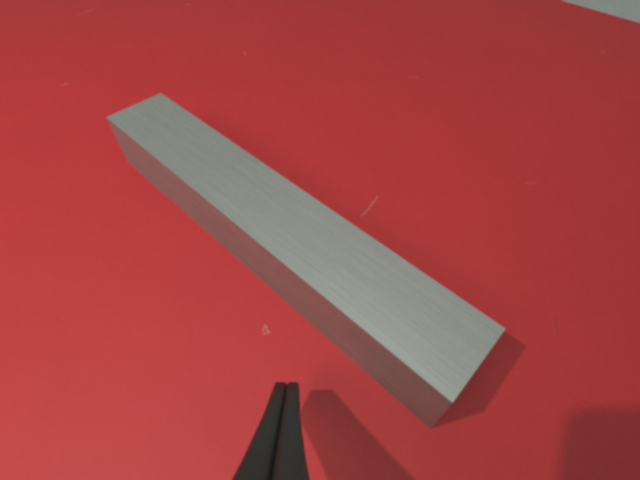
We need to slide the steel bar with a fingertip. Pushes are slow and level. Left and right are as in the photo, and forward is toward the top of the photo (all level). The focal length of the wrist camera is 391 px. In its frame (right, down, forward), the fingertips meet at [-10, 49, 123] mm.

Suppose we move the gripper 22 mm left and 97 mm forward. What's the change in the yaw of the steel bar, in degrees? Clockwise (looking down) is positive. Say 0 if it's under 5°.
0
